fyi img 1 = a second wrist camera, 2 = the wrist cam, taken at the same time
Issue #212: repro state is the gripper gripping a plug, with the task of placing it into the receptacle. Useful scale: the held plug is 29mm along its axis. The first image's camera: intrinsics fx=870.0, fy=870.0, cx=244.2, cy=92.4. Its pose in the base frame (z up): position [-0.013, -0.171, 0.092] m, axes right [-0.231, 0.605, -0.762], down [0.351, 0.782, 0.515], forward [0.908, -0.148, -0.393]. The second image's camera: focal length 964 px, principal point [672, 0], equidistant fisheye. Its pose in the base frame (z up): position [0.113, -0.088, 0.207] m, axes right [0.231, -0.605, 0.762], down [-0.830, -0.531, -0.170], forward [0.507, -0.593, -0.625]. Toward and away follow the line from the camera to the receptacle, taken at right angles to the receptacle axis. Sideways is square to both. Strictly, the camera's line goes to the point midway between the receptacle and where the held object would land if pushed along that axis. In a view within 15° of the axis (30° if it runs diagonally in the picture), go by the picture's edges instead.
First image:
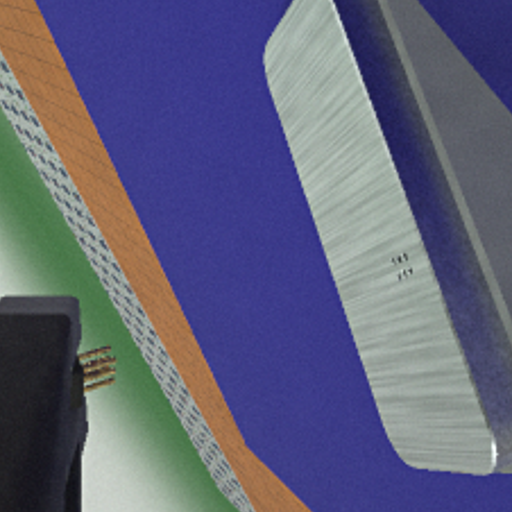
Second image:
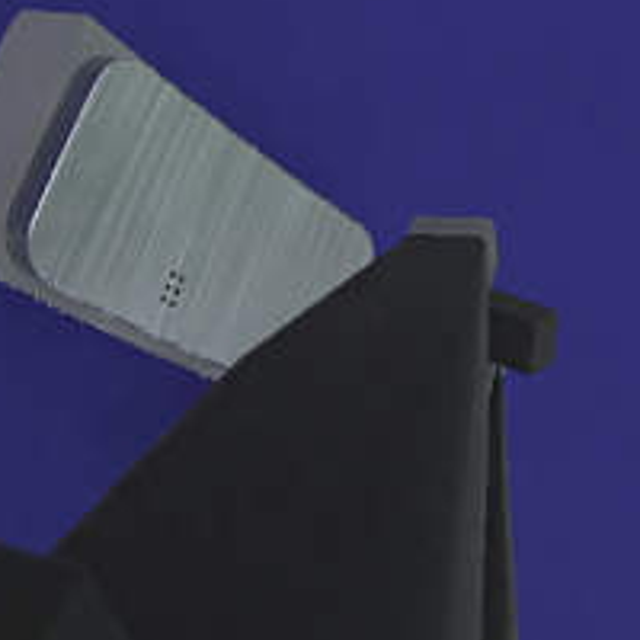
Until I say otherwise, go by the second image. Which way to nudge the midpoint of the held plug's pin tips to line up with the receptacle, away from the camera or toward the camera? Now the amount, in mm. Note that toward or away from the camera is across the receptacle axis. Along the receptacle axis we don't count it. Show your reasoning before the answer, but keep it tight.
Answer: The second image: tip at [395, 283], receptacle at [173, 289]
The first image: tip at [112, 364], receptacle at [401, 266]
Let g be the gap along the axis, d the offset away from the second image's camera, and s the offset downward in the second image
s ≈ -11.9 mm
In the second image it looks 33.3 mm out along the axis: 0.66 g + 0.75 d + 0.04 s = 33.3
In the first image it looks 1.1 mm across the axis (down is positive): -0.98 d - 0.2 s = 1.1
Solving: g = 49.7 mm, d = 1.3 mm
So: 1.3 mm toward

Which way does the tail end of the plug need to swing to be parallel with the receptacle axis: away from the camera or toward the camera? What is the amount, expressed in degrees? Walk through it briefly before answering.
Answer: If it were straight, the plug would be seen about 53° from end-on
It's seen about 52° from end-on
Its tail end leans 53 - 52 = 1° toward the camera, so its tip points away from the camera
So: 1 degree away

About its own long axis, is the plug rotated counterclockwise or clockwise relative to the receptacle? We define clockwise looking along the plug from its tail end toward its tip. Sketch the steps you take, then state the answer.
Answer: Across its tip, its midline runs from [394, 300] to [396, 267]
Matched to the receptacle, that would run from [387, 299] to [402, 267]
So it's rolled about 35° counterclockwise
So: Counterclockwise

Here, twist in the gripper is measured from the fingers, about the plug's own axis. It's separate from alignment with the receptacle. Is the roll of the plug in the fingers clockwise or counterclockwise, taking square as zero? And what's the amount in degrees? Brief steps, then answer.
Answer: Across its tip, its midline runs from [394, 300] to [396, 267]
Square in the fingers, that would run from [397, 298] to [392, 268]
So it's rolled about 16° clockwise
So: 16 degrees clockwise

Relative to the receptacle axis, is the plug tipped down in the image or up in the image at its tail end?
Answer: Down

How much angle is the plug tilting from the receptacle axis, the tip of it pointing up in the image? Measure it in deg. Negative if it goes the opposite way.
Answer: 8
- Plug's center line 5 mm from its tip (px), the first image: [82, 373]
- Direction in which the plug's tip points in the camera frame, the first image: [0.88, -0.15, 0.44]
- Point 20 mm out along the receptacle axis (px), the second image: [243, 313]
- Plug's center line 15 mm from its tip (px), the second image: [468, 314]
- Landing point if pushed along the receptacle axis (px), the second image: [193, 231]
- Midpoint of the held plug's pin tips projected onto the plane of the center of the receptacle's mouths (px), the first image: [377, 280]

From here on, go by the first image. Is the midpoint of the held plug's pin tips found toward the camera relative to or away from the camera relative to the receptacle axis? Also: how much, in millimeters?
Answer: 11.9 mm away
